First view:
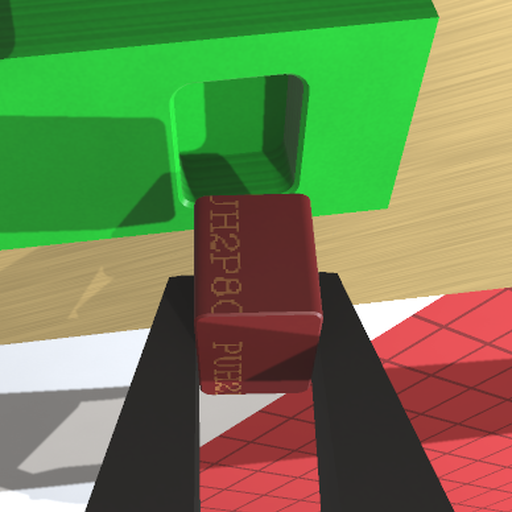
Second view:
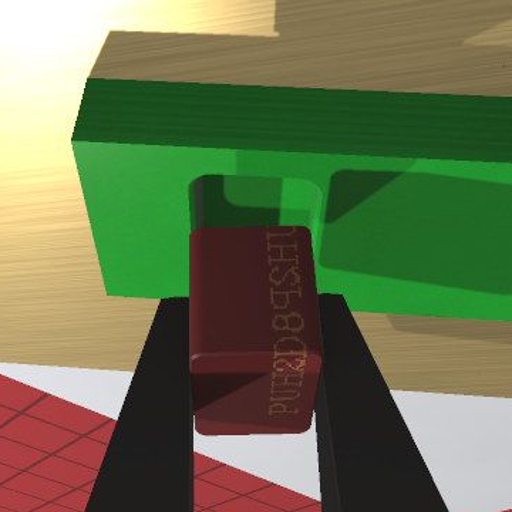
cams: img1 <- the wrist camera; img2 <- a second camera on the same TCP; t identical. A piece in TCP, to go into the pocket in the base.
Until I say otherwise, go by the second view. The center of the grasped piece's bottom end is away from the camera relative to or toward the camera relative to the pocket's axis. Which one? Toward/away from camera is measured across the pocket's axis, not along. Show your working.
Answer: The second view: leading end at [248, 276], pocket at [253, 234]
The first view: leading end at [250, 243], pocket at [239, 147]
Let g be the gap along the axis, d the offset away from the second view's camera, and s the offset to the right in the second view
s ≈ -0.2 mm
In the second view it looks 6.7 mm out along the axis: 0.77 g + 0.64 d = 6.7
In the first view it looks 15.8 mm out along the axis: 0.71 g - 0.69 d - 0.12 s = 15.8
Solving: g = 14.9 mm, d = -7.5 mm
Final answer: Toward

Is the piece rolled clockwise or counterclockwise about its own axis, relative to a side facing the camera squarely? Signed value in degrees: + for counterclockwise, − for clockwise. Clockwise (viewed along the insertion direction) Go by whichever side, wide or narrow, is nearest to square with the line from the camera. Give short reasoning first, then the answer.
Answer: Across its leading end, its midline runs from [192, 277] to [305, 275]
Square to the camera, that would run from [192, 279] to [305, 273]
So it's rolled about 3° clockwise
Final answer: -3
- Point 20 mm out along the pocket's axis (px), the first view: [256, 239]
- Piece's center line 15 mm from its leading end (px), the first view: [254, 318]
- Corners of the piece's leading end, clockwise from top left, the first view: [193, 194], [311, 191], [299, 284], [200, 287]
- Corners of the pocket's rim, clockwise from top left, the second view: [192, 176], [319, 183], [305, 284], [198, 277]
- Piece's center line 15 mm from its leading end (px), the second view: [252, 356]
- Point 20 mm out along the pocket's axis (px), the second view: [245, 328]
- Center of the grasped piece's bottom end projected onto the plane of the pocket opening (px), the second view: [254, 206]
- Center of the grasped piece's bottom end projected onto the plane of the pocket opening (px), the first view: [238, 178]
